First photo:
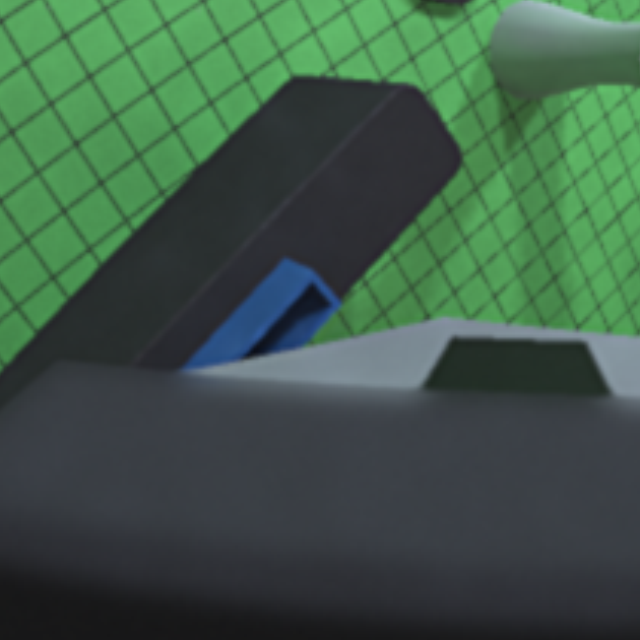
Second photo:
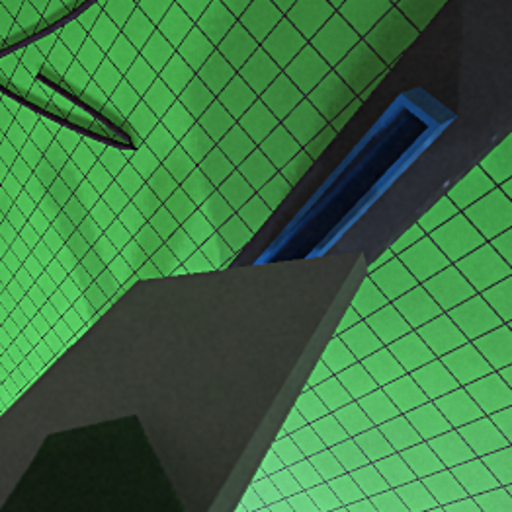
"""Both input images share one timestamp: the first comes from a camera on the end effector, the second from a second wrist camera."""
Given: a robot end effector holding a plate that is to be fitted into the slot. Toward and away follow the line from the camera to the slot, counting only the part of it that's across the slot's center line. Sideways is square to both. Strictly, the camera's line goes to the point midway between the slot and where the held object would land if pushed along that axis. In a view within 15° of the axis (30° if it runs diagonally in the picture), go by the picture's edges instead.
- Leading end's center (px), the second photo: (238, 276)

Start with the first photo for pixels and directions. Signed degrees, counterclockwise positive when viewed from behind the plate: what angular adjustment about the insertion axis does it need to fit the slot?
+38

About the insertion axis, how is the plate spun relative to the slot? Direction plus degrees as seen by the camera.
CW 38°

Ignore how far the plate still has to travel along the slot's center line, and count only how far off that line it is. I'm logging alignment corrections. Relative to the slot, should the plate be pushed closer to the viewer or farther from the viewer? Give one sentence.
It should be pushed closer to the viewer.

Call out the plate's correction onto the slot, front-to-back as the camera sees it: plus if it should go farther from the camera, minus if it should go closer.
-8 mm
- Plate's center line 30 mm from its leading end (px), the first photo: (380, 378)
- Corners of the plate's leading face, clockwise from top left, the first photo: (149, 379), (444, 317), (447, 341), (154, 407)
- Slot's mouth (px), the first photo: (211, 415)
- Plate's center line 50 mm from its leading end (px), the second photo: (146, 389)

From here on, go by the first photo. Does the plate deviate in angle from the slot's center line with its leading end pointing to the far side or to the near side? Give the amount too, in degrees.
Far side, 10°

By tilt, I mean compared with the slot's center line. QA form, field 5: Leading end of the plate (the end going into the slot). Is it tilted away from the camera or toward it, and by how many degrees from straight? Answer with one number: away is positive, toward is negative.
10°
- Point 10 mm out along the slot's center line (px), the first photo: (231, 433)

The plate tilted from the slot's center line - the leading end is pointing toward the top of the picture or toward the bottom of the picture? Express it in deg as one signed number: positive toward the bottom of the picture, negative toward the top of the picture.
+6

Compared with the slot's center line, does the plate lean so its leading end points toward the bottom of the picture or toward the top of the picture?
Down
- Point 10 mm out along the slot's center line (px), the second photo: (294, 239)
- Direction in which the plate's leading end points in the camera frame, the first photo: [-0.57, 0.06, 0.82]
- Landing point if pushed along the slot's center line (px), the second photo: (247, 270)
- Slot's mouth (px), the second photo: (312, 228)
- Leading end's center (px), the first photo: (308, 360)
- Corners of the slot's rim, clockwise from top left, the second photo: (401, 104), (429, 126), (245, 321), (226, 302)
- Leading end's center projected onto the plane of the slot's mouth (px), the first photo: (297, 353)
